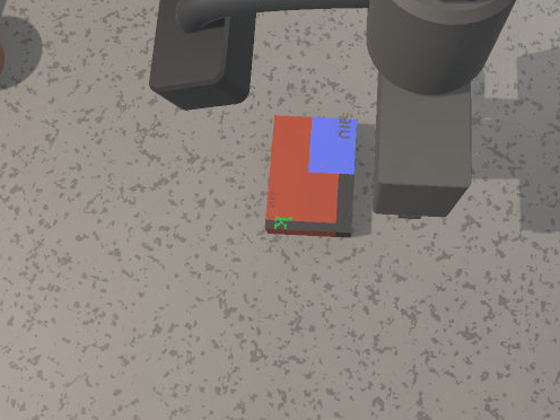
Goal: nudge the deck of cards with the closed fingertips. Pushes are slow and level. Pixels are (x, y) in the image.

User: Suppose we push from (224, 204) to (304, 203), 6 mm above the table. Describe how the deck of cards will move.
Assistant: It slides, and turns counterclockwise by about 20° (seen from above).
